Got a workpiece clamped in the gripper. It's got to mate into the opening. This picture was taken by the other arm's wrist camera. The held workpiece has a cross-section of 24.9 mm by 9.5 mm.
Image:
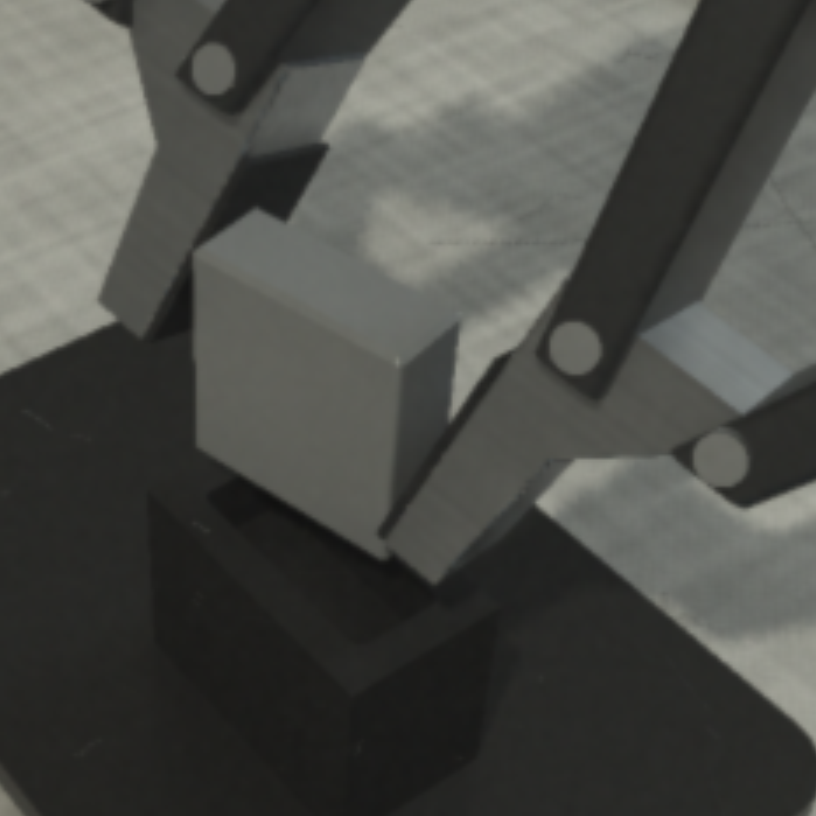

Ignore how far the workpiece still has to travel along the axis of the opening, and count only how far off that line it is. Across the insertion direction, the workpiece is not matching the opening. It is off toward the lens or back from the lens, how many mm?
Back from the lens, 4.0 mm.
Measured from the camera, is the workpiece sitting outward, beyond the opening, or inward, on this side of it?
Outward
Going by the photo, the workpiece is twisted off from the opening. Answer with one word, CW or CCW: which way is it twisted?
CCW
